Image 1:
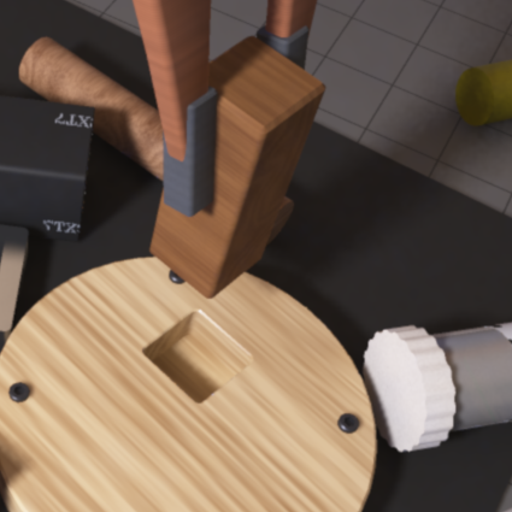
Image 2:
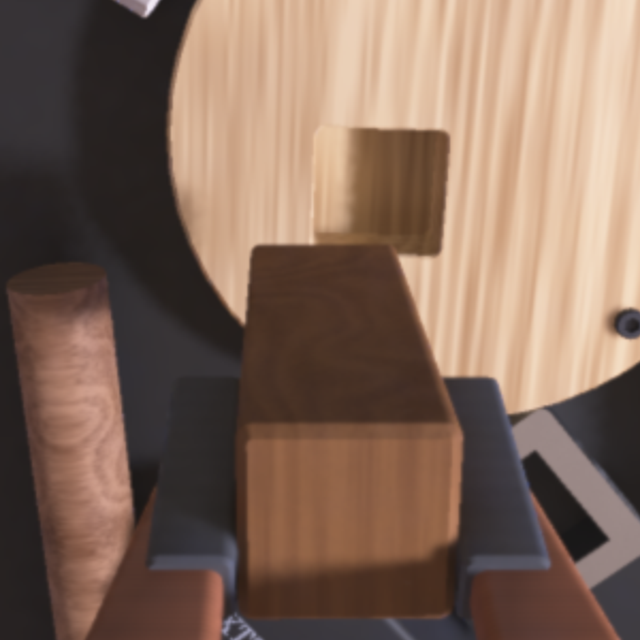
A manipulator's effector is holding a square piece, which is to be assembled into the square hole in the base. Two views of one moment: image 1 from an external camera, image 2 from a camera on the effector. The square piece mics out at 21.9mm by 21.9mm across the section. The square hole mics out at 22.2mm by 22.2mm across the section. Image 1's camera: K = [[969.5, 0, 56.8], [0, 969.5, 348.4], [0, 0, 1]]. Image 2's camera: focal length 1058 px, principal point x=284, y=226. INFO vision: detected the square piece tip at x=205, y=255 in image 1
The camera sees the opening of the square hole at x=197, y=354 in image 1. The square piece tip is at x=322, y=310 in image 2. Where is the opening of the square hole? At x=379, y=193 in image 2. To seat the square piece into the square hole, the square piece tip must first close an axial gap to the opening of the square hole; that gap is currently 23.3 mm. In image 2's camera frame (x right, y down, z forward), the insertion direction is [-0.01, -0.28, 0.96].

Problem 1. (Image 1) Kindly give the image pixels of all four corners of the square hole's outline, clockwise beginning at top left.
x=141, y=350, x=196, y=308, x=254, y=359, x=199, y=404

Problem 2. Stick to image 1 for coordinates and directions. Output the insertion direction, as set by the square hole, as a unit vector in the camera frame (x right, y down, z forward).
[-0.06, 0.53, 0.84]

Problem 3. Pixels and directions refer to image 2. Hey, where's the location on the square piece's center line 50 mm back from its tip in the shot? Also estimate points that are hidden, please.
x=341, y=475

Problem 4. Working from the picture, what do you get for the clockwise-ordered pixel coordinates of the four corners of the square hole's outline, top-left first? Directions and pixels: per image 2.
x=316, y=127, x=448, y=131, x=439, y=256, x=311, y=253

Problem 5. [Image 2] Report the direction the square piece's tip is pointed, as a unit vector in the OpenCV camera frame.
[-0.01, -0.28, 0.96]

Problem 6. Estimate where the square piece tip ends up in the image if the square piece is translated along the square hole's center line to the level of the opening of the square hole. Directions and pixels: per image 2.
x=317, y=262

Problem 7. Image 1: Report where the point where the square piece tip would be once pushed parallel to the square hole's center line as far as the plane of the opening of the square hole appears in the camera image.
x=189, y=306

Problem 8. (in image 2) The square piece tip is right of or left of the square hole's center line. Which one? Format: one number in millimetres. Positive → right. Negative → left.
-13.1

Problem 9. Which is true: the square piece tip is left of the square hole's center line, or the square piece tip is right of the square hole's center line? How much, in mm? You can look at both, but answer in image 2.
left, 13.1 mm

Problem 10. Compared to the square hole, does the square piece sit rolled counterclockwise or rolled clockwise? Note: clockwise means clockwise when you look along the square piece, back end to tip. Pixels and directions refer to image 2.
counterclockwise

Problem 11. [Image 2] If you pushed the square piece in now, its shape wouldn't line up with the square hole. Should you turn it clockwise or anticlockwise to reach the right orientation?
Turn it clockwise.

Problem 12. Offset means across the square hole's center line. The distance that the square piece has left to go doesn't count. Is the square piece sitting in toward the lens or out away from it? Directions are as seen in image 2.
out
